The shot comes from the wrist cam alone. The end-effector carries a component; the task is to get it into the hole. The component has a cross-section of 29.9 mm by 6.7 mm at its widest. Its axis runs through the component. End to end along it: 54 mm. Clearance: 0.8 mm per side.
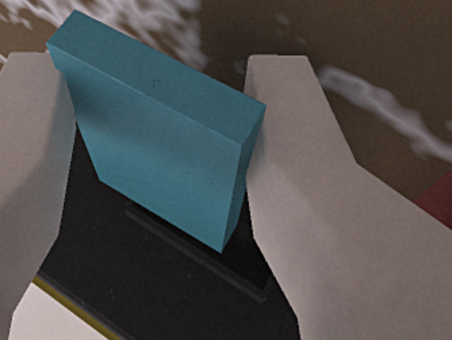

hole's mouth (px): [204, 229]
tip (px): [166, 202]
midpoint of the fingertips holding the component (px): [157, 95]
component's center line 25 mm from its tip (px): [161, 156]
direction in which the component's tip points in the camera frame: [0.06, 0.49, 0.87]
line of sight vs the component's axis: 18 deg
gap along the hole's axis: 0.8 mm
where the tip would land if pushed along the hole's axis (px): [166, 203]
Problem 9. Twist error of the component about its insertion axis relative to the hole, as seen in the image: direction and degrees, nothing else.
counterclockwise 2°
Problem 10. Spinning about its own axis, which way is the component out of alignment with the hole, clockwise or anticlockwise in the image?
It's out anticlockwise.
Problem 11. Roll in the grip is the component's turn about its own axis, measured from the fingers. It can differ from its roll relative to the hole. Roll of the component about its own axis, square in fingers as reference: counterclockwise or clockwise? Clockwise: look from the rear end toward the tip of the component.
clockwise
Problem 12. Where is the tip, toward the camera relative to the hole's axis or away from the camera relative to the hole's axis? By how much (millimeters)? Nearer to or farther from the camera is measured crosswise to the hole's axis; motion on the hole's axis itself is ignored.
away, 5.6 mm
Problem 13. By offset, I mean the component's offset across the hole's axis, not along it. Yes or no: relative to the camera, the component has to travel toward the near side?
Yes
